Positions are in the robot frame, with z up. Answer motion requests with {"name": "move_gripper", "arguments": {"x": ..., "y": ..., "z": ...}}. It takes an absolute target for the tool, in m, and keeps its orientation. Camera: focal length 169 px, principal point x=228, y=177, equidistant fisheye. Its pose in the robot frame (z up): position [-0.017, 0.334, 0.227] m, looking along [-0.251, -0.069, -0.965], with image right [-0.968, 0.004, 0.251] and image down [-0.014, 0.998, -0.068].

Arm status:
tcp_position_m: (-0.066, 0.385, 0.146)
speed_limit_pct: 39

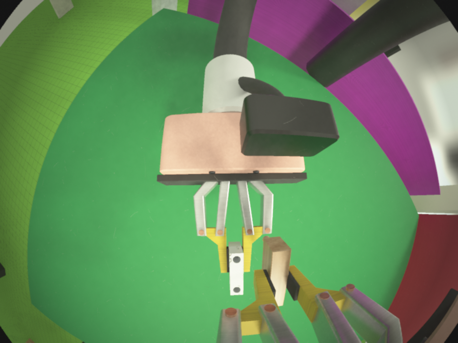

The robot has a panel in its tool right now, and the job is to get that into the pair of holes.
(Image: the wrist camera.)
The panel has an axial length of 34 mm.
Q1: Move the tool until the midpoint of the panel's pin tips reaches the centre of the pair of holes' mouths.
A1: {"name": "move_gripper", "arguments": {"x": -0.047, "y": 0.401, "z": 0.140}}
